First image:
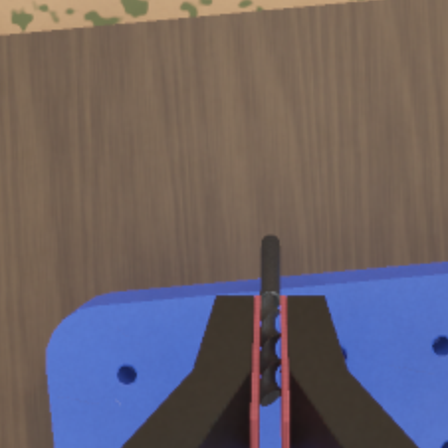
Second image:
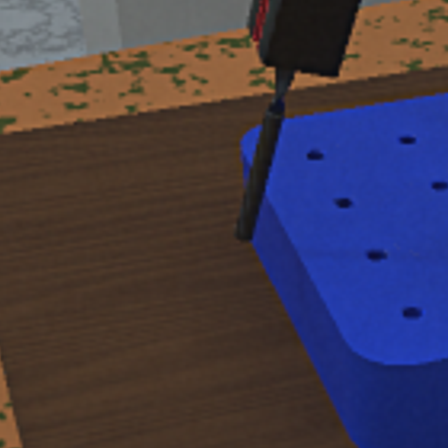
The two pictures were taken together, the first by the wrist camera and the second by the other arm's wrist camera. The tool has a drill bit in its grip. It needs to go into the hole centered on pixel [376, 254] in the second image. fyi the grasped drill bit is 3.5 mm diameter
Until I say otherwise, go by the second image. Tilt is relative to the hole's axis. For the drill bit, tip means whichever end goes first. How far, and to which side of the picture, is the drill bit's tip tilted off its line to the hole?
17° to the left

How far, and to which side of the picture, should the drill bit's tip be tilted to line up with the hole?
17° to the right

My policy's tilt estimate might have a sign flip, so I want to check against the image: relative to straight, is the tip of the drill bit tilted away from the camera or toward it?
The tip is tilted toward the camera.

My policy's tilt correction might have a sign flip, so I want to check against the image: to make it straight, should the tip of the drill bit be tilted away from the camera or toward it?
The tip should be tilted away from the camera.

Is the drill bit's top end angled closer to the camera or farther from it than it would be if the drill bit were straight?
It's angled farther from the camera.

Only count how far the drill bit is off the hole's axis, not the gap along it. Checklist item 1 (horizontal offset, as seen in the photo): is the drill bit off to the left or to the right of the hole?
Left
